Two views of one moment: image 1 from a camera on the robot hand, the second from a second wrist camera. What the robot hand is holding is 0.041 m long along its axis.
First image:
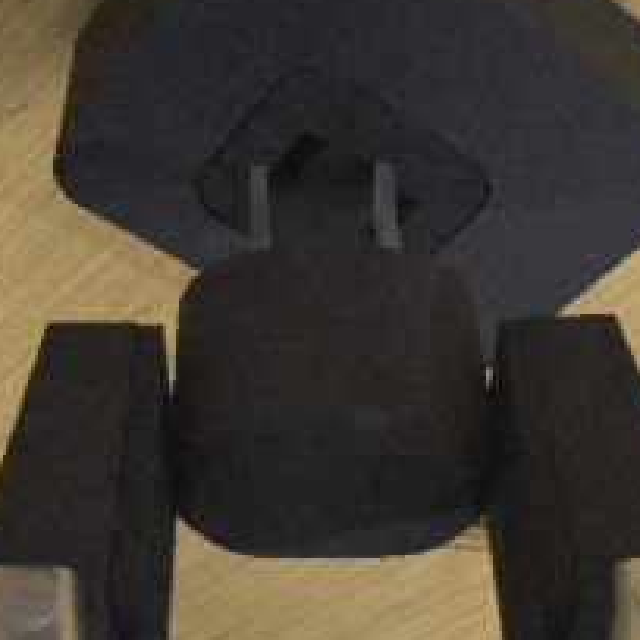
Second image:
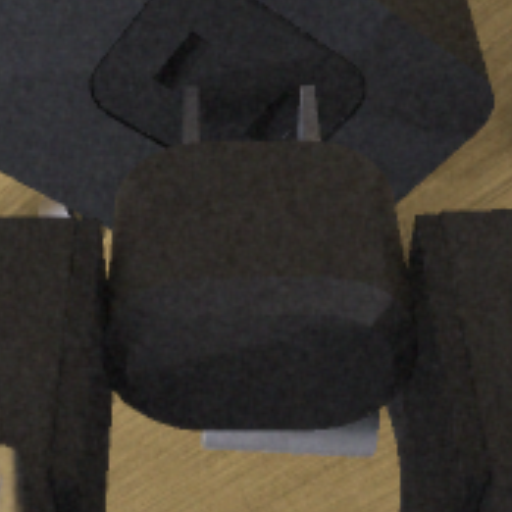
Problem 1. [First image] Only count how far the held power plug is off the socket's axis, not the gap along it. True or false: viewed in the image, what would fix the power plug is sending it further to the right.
True
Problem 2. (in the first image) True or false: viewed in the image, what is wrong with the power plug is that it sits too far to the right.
False
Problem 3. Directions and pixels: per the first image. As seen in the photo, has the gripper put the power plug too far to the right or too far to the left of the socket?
It has put it too far to the left.
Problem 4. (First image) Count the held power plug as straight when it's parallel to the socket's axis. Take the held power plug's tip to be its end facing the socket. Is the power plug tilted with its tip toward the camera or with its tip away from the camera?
It's tilted 2° with its tip toward the camera.
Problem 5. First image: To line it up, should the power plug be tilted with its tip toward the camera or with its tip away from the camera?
Tilt it 2° with its tip away from the camera.
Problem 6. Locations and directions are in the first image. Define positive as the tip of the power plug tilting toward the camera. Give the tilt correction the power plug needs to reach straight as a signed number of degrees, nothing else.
-2
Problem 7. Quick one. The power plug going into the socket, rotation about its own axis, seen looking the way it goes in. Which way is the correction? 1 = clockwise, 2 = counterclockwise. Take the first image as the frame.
1
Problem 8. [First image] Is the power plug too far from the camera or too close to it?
Too close to the camera, by 2 mm.
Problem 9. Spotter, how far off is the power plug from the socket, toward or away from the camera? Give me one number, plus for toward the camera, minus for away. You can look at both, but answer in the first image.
+2 mm
